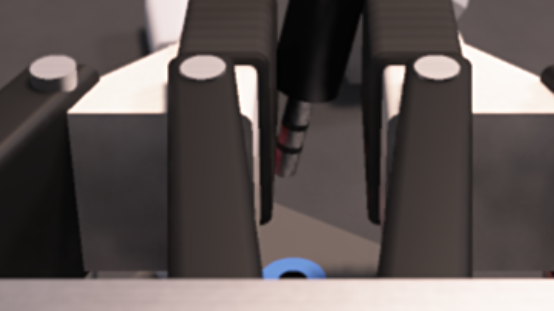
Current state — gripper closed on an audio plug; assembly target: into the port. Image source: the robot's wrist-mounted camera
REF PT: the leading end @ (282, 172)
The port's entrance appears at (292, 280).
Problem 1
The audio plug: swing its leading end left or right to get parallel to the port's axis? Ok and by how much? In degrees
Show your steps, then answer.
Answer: Leading end at (282, 172)
20 mm back along its center line: (315, 42)
If it were straight, that would be at (280, 39)
The difference has a component of 35.7 px right
At about 8.12 px/mm, that's 35.7 / 8.12 = 4.4 mm
Its top leans asin(4.4 / 20) = 13° that way, so its leading end points left
So: right, 13 deg
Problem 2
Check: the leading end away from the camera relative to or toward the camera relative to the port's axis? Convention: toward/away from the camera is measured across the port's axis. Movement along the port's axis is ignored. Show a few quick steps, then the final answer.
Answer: Leading end at (282, 172), port at (292, 280)
Gap along the axis ≈ 17.2 mm
Pushed straight in, it lands at (284, 275)
Its miss has a component of 5.2 px away from the camera
Scale that way ≈ 4.89 px/mm
Offset = 5.2 / 4.89 = 1.1 mm
So: away
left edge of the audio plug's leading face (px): (273, 170)
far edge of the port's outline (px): (292, 270)
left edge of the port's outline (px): (277, 280)
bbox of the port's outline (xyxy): [277, 270, 307, 290]
